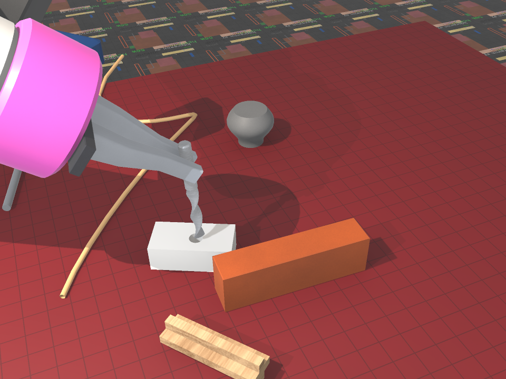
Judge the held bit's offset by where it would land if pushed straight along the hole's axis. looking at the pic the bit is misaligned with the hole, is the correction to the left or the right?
to the left
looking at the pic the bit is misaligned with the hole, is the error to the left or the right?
to the right
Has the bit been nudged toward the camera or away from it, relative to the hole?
Toward it
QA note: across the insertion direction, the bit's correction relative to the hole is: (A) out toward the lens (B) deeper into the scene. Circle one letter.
B
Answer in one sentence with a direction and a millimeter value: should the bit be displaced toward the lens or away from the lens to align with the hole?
It should be displaced 3.8 mm away from the lens.
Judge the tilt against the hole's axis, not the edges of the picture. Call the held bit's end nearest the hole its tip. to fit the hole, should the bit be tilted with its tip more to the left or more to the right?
left
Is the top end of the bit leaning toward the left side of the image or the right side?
Left side
